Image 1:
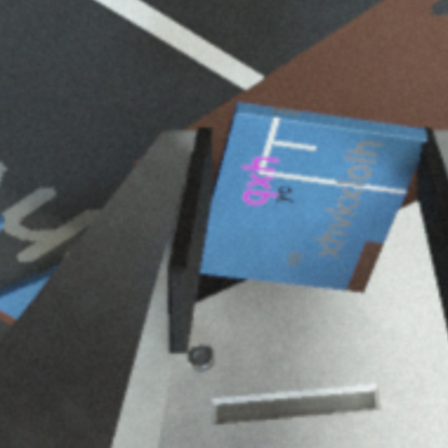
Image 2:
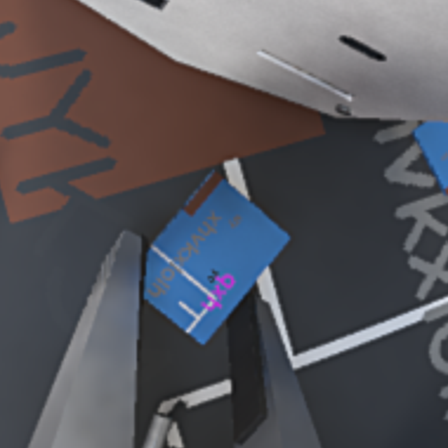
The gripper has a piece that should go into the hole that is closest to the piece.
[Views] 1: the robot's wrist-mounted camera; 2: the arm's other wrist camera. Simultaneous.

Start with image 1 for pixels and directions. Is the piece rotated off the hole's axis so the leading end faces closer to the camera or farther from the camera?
closer

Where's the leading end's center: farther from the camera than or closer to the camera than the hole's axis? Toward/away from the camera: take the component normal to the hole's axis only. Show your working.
Image 1: leading end at (279, 277), hole at (295, 404)
Image 2: leading end at (252, 203), hole at (308, 75)
Let g be the gap along the axis, d the offset away from image 1's camera, and s the offset to the right in image 1
s ≈ 0.4 mm
In image 1 it looks 17.0 mm out along the axis: 0.43 g + 0.9 d = 17.0
In image 2 it looks 31.7 mm out along the axis: 0.95 g + 0.32 d - 0.07 s = 31.7
Solving: g = 32.2 mm, d = 3.5 mm
So: farther

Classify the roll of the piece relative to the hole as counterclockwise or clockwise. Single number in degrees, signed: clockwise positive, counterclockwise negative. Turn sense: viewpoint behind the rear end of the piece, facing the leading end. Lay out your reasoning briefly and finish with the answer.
Across its leading end, its midline runs from (193, 266) to (363, 287)
Matched to the hole, that would run from (193, 271) to (363, 283)
So it's rolled about 3° clockwise
So: 3

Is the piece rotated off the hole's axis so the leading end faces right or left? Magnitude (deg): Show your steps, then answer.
Leading end at (279, 277)
30 mm back along its center line: (328, 131)
If it were straight, that would be at (261, 150)
The difference has a component of 70.2 px right
At about 8.16 px/mm, that's 70.2 / 8.16 = 8.6 mm
Its rear end leans asin(8.6 / 30) = 17° that way, so its leading end points left
So: 17° left
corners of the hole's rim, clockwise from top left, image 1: (214, 402), (374, 388), (376, 406), (215, 420)
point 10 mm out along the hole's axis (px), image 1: (290, 374)
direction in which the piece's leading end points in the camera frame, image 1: [-0.21, 0.73, 0.65]
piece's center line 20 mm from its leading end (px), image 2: (197, 272)
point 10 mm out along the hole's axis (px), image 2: (293, 113)
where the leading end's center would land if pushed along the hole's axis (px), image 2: (302, 78)
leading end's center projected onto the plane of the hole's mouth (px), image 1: (294, 384)

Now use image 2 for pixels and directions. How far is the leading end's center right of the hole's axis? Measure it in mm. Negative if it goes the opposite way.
-1.1

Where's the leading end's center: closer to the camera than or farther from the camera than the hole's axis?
farther

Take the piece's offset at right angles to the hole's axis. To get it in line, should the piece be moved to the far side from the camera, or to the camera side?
To the camera side, 3.2 mm.
